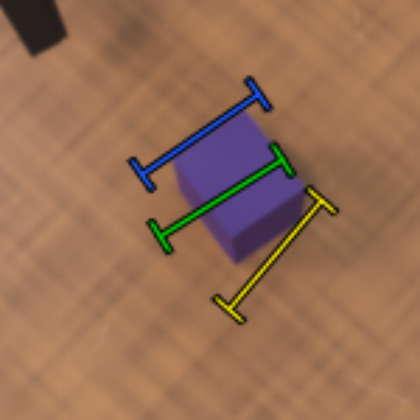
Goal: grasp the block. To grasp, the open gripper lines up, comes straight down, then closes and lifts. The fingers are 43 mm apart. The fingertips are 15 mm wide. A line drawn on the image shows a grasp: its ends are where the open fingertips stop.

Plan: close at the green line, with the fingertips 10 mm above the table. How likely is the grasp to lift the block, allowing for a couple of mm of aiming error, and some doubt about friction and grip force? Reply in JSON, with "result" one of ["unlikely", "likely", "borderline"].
{"result": "likely"}
